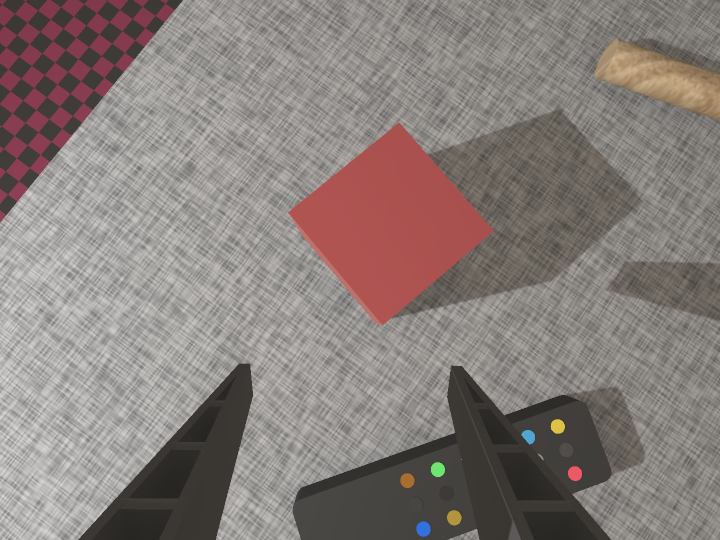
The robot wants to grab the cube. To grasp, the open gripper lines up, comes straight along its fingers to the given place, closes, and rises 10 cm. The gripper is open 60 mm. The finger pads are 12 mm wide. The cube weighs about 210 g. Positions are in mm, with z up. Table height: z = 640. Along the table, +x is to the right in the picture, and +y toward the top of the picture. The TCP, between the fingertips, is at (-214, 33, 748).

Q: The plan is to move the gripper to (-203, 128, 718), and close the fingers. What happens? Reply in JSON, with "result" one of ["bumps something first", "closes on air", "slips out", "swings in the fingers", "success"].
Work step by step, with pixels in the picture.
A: Open fingertips: (303, 119) and (457, 122)
Their height above the table: 78 mm
Way in: clear.
Between the pads: nothing. They close 16 mm short of it.
Answer: {"result": "closes on air"}

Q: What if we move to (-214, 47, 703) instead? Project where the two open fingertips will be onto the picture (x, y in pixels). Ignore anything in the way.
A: (277, 327) and (425, 329)

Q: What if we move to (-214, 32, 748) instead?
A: (251, 382) and (449, 384)
